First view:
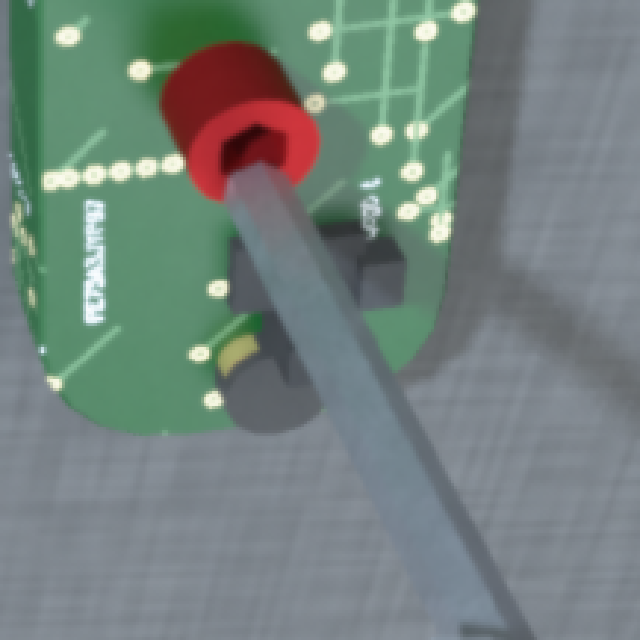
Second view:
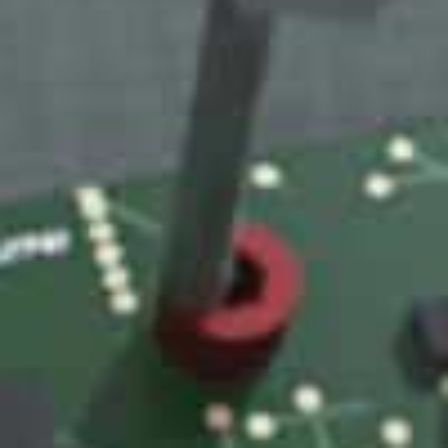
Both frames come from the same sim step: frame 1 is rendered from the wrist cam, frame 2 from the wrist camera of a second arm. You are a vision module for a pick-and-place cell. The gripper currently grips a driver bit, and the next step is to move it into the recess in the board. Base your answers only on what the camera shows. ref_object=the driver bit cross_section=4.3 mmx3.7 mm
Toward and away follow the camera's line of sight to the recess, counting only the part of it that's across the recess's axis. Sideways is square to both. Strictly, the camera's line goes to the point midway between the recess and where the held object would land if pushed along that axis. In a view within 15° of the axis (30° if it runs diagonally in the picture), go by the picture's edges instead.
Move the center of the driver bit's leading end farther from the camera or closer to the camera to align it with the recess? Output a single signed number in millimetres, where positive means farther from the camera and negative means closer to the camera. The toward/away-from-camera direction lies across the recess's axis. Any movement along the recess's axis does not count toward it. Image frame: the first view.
-2
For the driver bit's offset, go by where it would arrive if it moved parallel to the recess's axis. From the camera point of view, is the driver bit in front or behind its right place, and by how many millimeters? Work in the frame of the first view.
Behind, 2 mm
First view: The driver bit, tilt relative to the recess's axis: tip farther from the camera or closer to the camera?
Closer
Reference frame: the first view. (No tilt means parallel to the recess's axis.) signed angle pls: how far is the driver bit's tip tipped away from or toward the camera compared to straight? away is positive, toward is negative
-2.8°
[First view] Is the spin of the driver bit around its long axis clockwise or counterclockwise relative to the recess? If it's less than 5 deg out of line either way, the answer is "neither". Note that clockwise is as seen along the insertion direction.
Clockwise
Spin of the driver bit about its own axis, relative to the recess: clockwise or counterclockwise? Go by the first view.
Clockwise
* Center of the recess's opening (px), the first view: (253, 153)
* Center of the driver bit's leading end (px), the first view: (253, 184)
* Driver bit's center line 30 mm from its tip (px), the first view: (448, 562)
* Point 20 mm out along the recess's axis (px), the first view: (369, 378)
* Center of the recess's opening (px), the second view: (231, 278)
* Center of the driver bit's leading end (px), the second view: (195, 283)
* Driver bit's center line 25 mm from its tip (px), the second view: (235, 67)
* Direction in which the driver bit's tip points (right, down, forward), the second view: [-0.01, 0.47, 0.88]
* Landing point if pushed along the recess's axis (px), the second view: (194, 285)
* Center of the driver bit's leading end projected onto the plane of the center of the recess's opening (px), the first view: (252, 182)
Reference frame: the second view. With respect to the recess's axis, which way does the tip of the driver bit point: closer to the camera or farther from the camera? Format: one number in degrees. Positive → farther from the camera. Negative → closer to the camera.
2.4
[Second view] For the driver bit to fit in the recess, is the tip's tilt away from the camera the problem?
Yes
